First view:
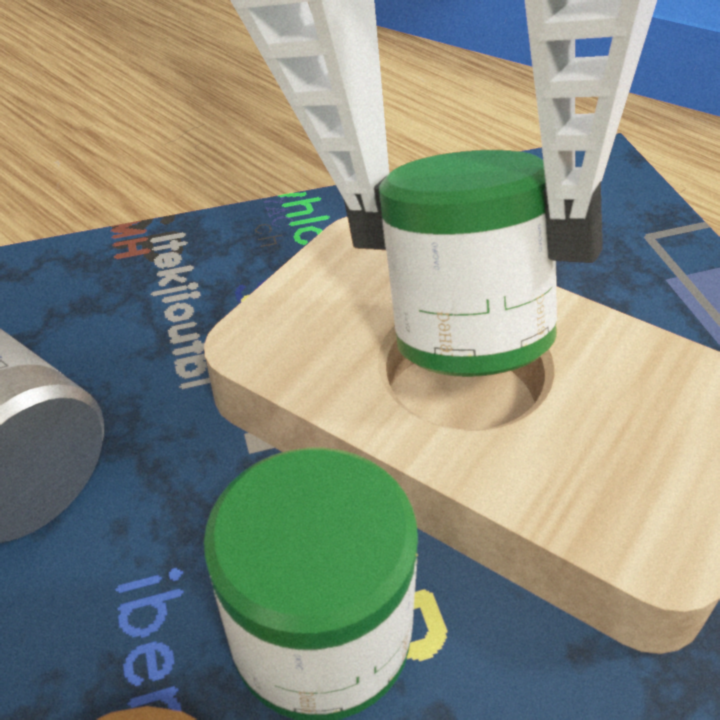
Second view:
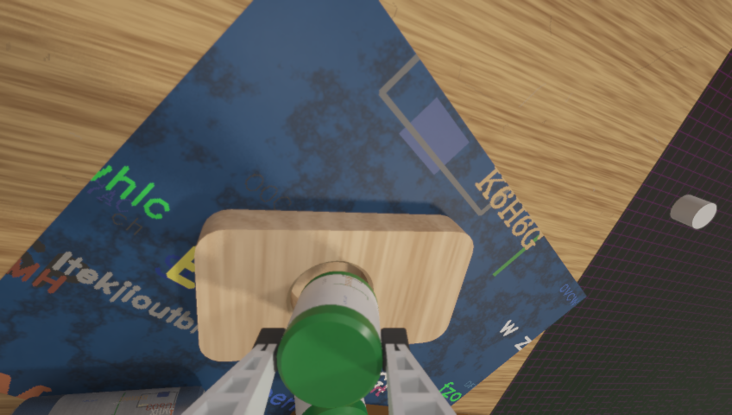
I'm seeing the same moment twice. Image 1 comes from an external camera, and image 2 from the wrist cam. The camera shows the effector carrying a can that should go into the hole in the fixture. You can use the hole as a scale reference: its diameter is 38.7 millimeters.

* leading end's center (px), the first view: [476, 343]
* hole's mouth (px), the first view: [465, 362]
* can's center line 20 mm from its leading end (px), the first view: [470, 263]
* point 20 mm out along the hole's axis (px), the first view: [472, 301]
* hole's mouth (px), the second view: [331, 297]
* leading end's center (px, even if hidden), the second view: [338, 306]
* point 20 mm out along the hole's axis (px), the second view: [339, 328]
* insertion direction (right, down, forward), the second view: [-0.25, -0.42, 0.87]
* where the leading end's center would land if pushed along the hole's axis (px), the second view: [335, 296]
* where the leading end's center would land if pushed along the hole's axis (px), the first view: [473, 364]

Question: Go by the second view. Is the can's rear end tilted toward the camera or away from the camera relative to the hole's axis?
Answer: toward

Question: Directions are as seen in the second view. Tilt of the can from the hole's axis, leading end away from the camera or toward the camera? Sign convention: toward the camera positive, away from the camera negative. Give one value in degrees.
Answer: -18

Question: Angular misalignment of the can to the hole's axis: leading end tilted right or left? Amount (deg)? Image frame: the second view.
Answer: right, 12°

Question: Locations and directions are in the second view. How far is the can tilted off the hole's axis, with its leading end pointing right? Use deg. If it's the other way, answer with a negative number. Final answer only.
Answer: +12

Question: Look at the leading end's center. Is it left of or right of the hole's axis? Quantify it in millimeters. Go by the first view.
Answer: right, 2.1 mm

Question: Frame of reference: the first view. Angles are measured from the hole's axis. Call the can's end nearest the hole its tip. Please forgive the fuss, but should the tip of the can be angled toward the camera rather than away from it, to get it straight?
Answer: No

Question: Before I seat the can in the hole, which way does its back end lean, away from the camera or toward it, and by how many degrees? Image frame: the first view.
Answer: Away from the camera, by 19 degrees.
